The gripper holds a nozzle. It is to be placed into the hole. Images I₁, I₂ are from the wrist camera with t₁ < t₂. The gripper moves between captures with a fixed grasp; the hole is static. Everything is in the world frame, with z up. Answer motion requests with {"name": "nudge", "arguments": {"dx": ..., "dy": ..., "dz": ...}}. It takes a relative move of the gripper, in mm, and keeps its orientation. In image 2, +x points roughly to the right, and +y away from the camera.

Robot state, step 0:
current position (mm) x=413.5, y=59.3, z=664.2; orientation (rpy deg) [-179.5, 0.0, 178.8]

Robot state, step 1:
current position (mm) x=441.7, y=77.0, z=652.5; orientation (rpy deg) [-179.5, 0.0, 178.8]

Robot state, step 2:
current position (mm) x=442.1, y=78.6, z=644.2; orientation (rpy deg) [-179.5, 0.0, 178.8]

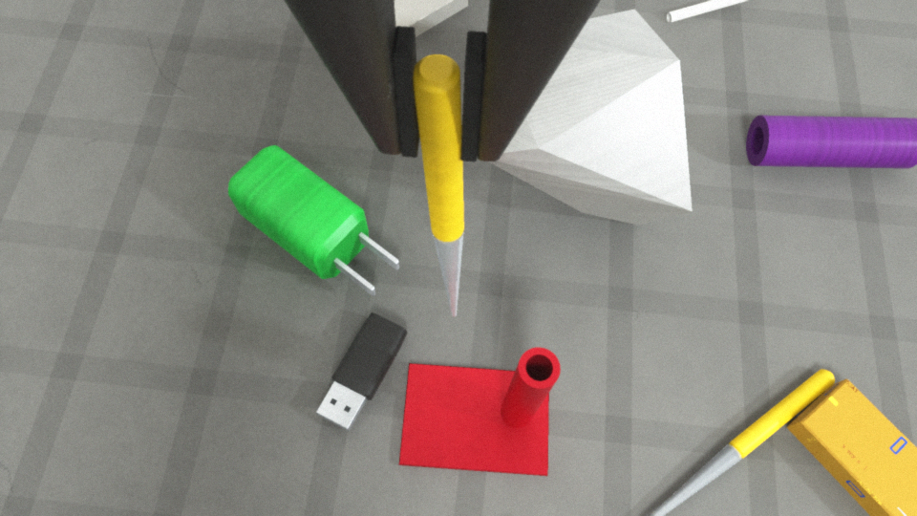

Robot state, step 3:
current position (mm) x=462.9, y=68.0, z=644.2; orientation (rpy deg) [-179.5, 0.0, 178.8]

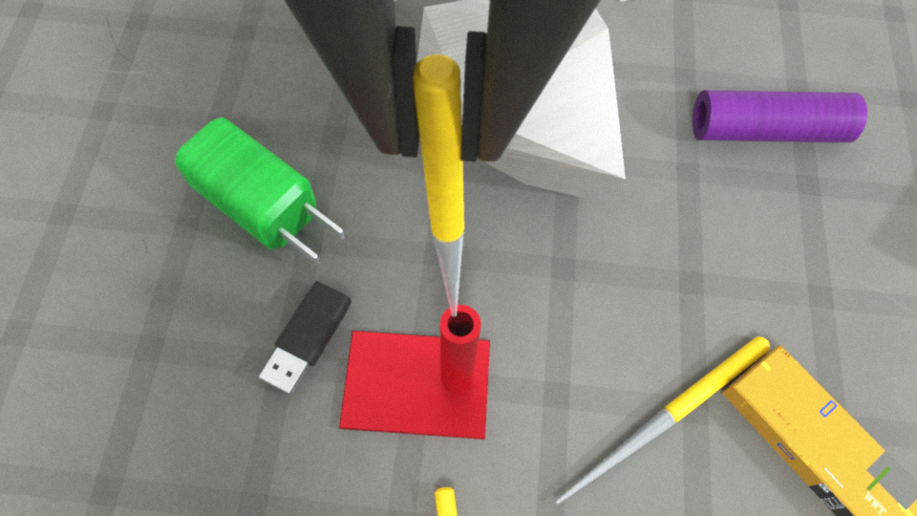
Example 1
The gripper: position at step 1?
x=441.7, y=77.0, z=652.5
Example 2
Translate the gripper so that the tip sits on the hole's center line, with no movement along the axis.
{"name": "nudge", "arguments": {"dx": 1.8, "dy": -0.2, "dz": 0.0}}
